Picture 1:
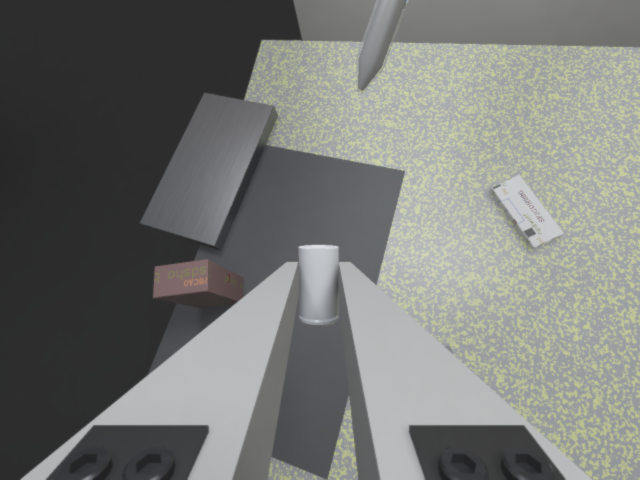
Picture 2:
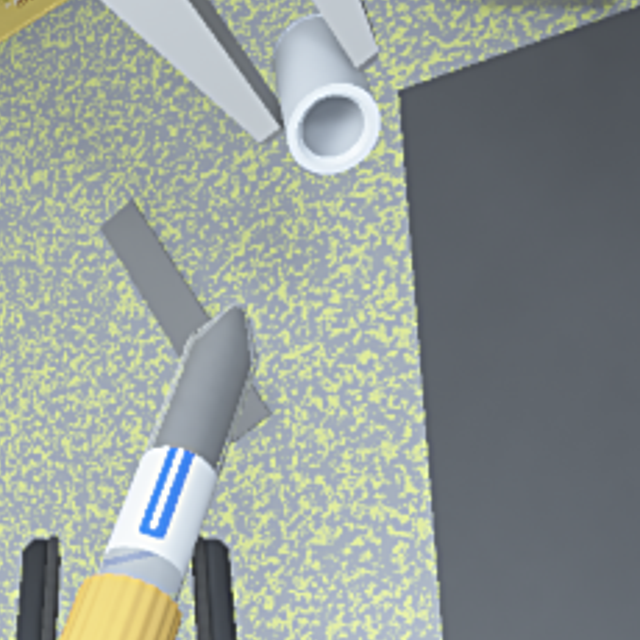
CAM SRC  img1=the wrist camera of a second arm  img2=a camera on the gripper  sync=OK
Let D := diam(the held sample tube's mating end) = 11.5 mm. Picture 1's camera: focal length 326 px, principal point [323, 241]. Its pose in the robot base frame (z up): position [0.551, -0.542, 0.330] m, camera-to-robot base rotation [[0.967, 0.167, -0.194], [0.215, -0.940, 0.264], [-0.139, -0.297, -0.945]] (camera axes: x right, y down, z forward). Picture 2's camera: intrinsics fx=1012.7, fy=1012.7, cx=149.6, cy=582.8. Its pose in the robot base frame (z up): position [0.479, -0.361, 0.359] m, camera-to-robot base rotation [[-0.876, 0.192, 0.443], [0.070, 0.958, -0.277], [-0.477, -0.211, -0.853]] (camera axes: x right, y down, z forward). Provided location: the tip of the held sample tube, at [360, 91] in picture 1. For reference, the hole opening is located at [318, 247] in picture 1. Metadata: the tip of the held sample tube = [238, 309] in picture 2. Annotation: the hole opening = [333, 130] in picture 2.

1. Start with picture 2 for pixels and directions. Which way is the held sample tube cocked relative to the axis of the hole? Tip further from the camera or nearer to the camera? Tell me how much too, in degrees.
Nearer, 3.7 degrees
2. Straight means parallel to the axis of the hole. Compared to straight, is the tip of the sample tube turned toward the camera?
Yes
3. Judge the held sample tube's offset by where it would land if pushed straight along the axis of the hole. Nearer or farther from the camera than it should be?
nearer
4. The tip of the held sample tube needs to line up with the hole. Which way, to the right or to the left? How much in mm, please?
Right, 23 mm
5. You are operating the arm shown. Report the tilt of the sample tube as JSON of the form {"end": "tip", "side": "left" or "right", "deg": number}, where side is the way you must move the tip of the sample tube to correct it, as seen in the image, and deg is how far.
{"end": "tip", "side": "left", "deg": 20.0}
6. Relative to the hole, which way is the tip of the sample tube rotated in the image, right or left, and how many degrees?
Right, 20.0 degrees
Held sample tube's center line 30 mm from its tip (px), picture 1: [387, 13]
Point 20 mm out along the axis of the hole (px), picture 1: [318, 204]
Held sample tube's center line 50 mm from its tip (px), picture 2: [147, 559]
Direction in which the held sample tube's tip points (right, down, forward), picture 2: [0.30, -0.82, 0.48]
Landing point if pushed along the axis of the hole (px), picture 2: [215, 119]
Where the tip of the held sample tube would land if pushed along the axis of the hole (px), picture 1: [358, 251]
